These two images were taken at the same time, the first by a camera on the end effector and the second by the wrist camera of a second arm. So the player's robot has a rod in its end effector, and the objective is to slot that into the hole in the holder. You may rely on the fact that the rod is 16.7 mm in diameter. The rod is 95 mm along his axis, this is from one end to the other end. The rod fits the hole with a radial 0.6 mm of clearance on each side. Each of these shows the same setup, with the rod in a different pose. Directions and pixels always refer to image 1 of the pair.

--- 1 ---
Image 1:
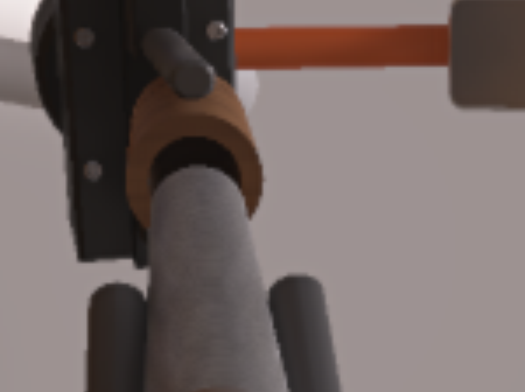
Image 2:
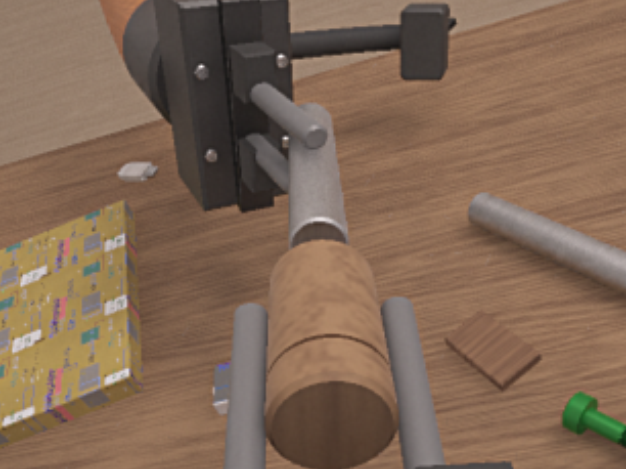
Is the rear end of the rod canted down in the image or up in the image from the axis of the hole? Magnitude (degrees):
0.0°

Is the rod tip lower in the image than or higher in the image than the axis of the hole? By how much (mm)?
0.0 mm

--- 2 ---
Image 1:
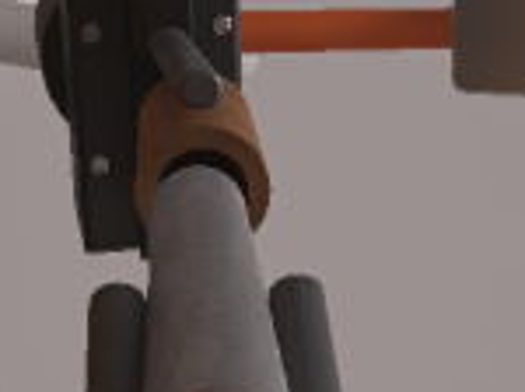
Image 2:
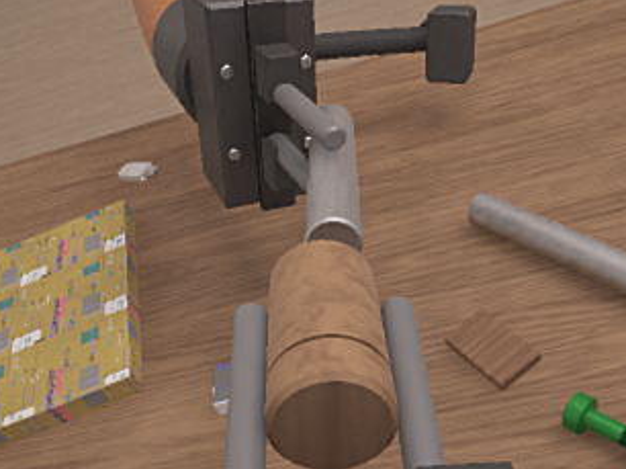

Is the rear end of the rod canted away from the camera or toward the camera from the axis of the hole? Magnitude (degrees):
toward, 2.6°

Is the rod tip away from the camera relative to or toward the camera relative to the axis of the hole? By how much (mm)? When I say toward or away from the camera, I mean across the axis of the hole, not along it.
toward, 4.2 mm

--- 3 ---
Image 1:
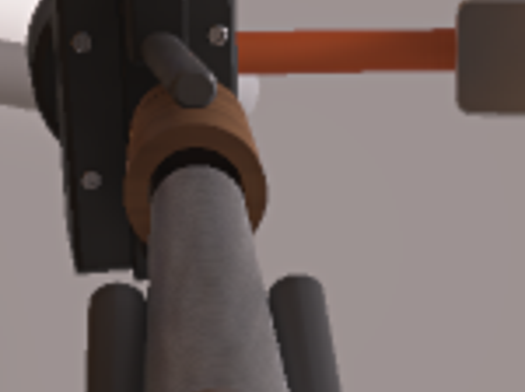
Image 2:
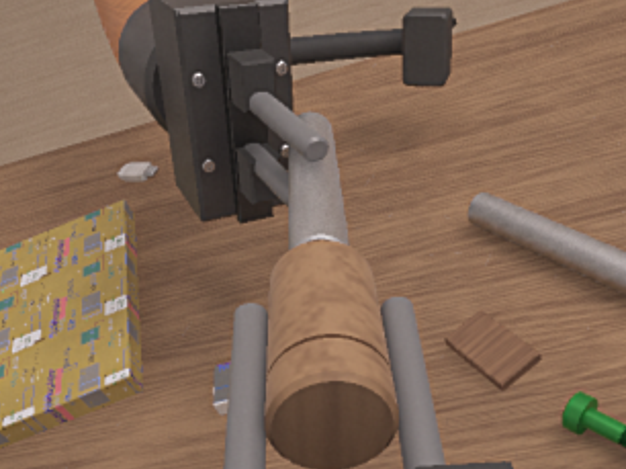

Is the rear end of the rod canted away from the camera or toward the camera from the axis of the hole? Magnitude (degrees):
away, 0.1°

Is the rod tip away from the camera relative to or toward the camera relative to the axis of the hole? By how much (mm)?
0.0 mm

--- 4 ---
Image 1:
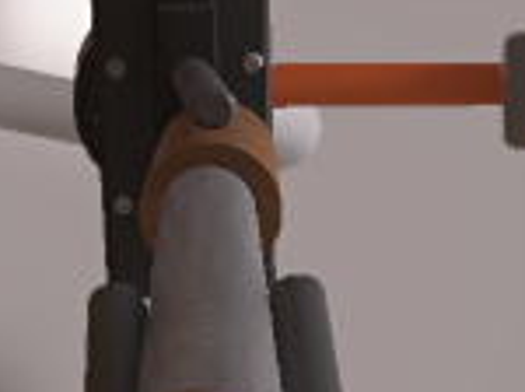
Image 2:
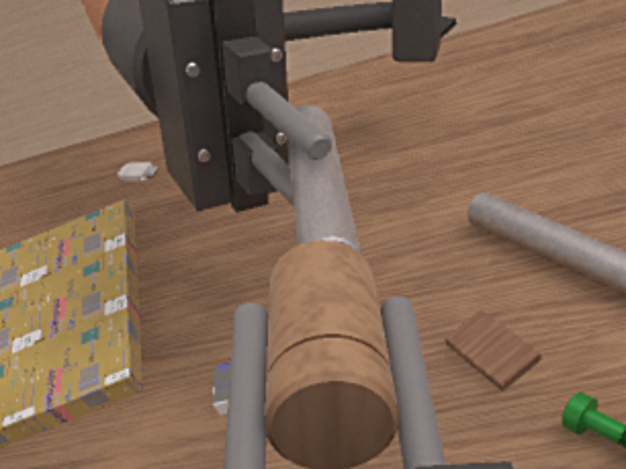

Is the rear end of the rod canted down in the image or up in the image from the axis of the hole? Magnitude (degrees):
down, 2.2°

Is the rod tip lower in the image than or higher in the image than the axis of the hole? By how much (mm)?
higher, 2.8 mm
